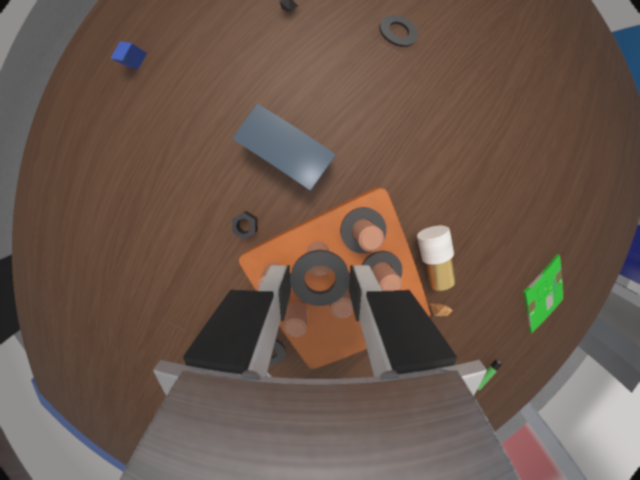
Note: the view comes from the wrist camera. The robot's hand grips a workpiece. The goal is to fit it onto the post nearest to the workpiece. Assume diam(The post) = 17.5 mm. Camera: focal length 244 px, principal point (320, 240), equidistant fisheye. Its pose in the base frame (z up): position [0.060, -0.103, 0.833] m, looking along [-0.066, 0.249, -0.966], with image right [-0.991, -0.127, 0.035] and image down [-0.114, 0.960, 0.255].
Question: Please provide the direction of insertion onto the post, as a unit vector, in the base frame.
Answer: [0.00, 0.00, -1.00]
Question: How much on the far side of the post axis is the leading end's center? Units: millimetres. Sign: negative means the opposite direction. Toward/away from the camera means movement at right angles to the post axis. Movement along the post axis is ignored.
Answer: 2.9
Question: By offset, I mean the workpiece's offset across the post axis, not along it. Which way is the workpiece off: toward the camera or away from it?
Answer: Away from the camera, 2.9 mm.
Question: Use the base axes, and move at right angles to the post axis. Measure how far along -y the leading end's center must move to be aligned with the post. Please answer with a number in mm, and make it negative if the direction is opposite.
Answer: 2.9
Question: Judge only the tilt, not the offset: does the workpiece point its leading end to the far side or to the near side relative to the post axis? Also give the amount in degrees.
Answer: 0°
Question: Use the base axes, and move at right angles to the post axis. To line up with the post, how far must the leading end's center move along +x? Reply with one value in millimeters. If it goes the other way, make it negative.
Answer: 0.4
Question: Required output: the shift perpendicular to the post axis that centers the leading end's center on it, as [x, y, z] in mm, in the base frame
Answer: [0.4, -2.9, 0.0]
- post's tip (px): (319, 265)
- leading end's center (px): (319, 277)
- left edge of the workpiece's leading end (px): (291, 279)
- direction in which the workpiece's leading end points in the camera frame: [-0.03, -0.26, 0.96]
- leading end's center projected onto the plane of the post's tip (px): (319, 269)
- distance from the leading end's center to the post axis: 2.9 mm
